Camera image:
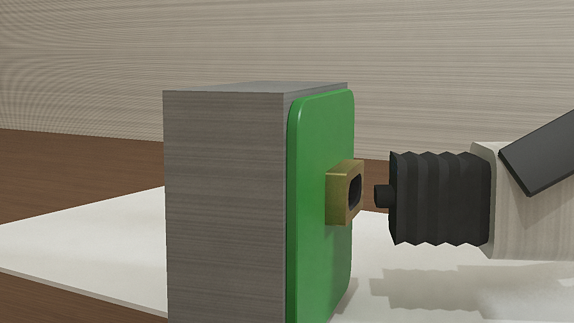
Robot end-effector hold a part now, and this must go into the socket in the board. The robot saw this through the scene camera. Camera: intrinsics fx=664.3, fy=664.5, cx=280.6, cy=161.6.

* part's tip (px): (375, 195)
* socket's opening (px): (355, 191)
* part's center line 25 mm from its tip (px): (430, 196)
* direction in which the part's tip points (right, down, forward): [-1.00, -0.01, 0.08]
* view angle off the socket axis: 79.2°
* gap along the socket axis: 6 mm
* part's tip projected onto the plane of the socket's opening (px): (362, 195)

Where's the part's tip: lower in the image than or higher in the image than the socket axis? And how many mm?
1 mm lower

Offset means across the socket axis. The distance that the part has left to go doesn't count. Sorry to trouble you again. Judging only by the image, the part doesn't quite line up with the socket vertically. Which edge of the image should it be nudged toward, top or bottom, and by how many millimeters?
Top, 1 mm

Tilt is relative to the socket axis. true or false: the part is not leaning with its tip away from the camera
true

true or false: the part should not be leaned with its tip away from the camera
false

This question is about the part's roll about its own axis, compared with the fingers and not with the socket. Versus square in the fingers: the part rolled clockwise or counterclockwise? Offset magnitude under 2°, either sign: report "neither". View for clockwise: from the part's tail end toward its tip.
counterclockwise

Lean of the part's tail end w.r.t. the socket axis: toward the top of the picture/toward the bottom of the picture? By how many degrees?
3.1° up

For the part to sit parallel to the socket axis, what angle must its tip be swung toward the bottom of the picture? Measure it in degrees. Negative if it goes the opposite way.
-3.1

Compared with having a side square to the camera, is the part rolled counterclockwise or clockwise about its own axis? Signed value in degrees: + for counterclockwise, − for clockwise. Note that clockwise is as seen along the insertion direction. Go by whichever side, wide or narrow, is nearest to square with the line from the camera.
9.8

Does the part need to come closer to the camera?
Yes.

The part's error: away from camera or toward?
Away from the camera.
